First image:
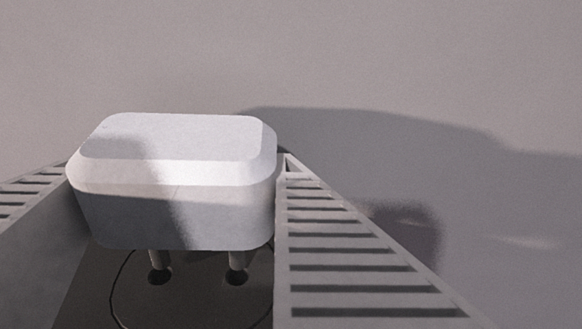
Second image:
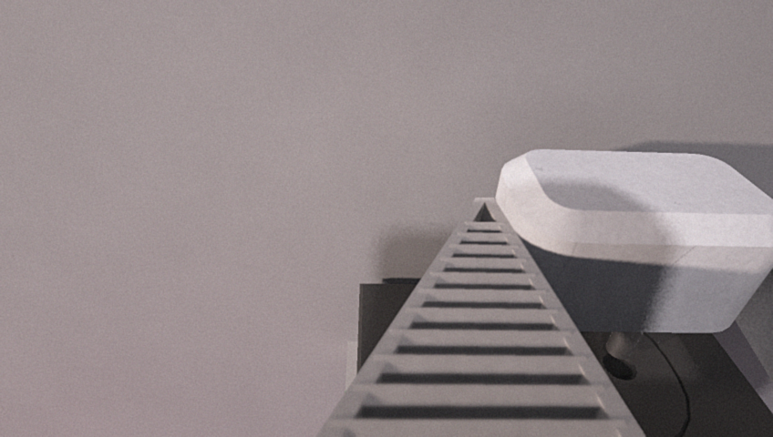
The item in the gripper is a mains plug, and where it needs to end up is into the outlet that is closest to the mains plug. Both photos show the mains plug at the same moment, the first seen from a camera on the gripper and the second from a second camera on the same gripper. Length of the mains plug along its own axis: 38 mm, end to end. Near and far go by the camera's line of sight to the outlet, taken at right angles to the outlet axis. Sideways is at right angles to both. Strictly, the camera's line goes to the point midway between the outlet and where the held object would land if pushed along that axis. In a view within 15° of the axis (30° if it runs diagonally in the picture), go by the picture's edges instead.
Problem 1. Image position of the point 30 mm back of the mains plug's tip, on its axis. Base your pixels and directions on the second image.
[623, 225]
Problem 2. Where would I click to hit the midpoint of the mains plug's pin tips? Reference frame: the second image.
[568, 351]
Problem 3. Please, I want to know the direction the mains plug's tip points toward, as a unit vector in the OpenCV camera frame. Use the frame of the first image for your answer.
[-0.04, 0.81, 0.59]
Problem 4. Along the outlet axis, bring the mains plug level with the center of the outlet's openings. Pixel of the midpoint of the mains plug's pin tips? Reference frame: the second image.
[566, 355]
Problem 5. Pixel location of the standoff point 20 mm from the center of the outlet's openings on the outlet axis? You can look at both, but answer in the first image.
[188, 218]
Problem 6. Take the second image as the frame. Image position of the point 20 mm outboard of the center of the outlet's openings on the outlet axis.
[604, 290]
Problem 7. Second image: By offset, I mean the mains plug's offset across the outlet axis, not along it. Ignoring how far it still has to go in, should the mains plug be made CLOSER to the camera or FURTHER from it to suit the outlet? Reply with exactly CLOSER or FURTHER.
CLOSER
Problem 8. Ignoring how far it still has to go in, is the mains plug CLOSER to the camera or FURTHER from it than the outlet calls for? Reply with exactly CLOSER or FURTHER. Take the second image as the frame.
FURTHER
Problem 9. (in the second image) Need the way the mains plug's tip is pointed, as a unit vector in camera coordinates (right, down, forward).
[-0.04, 0.81, 0.59]
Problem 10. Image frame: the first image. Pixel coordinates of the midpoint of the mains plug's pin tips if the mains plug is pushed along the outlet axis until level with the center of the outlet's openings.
[201, 267]
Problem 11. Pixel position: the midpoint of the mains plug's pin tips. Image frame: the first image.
[200, 264]
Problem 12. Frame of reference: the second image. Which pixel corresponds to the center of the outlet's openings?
[570, 366]
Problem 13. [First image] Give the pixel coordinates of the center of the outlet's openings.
[199, 275]
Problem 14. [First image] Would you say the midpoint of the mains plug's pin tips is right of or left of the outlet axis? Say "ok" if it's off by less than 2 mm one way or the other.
ok
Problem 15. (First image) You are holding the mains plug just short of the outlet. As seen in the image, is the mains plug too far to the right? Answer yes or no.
Yes
